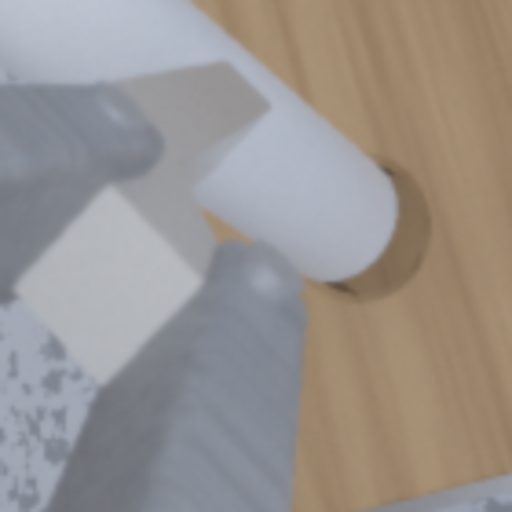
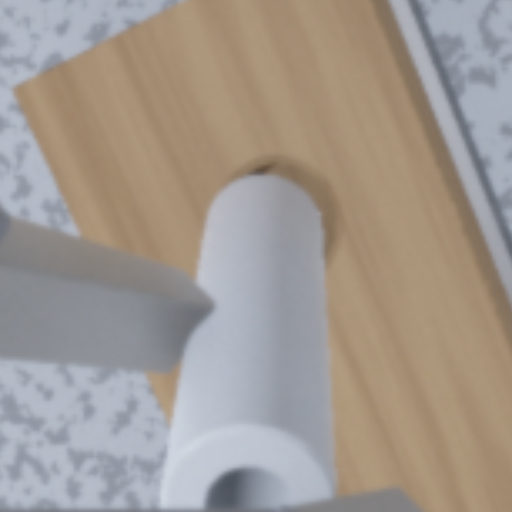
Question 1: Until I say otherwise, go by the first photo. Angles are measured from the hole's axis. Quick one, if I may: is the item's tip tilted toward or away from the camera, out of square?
Toward

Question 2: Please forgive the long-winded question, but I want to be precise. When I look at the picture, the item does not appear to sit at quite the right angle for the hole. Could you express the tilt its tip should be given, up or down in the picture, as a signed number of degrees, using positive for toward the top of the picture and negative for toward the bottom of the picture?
+10.6°

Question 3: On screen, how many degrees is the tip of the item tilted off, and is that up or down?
10.6°, down
